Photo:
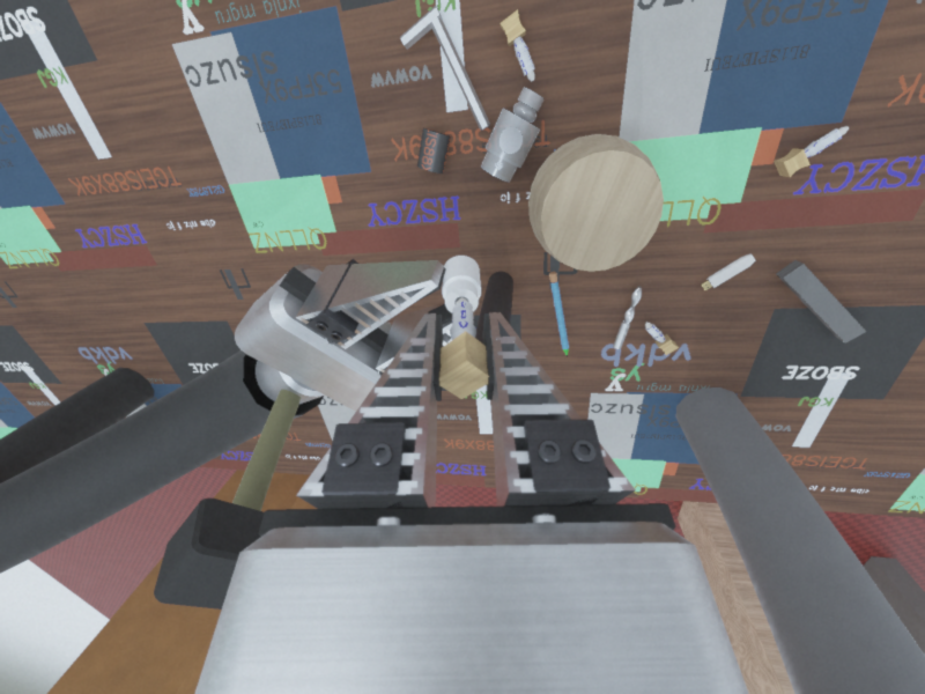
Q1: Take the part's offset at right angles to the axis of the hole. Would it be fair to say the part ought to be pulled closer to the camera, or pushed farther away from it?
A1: pushed
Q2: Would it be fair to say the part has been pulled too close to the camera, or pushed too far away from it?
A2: pulled
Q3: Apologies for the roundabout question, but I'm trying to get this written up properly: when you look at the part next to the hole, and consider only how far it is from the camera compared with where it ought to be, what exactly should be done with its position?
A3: Move it farther from the camera
